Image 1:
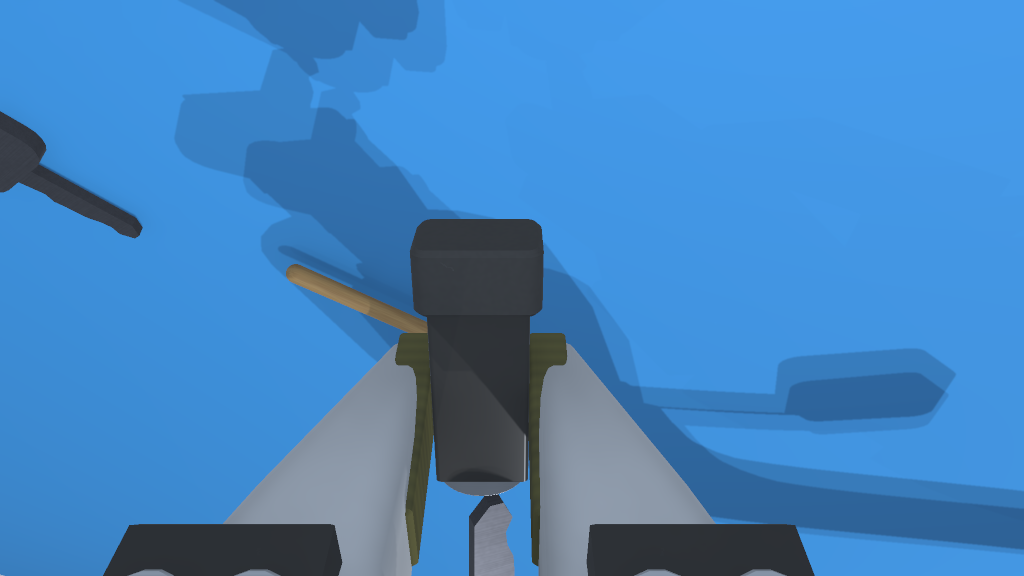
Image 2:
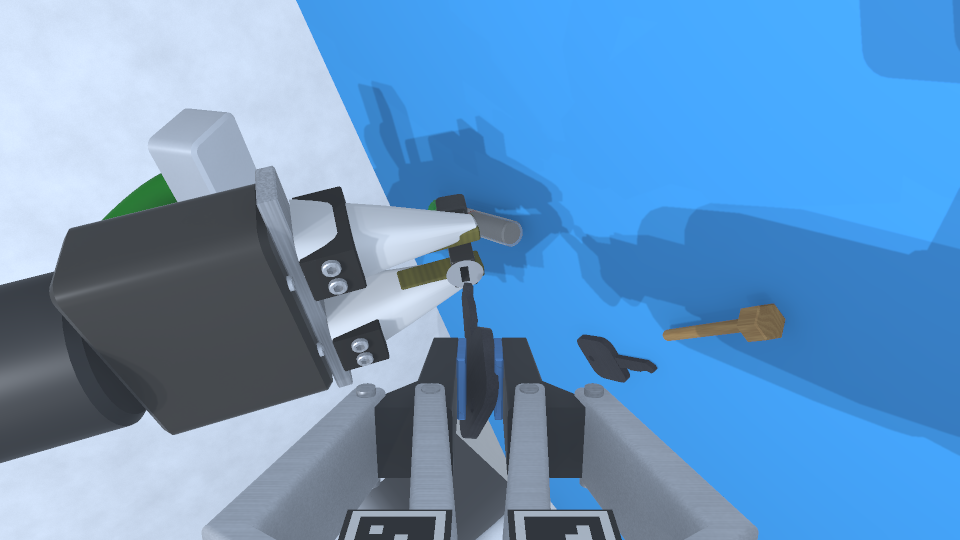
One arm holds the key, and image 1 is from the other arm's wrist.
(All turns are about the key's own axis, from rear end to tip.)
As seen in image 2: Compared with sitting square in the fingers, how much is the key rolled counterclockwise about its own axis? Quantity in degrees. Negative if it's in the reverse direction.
-17
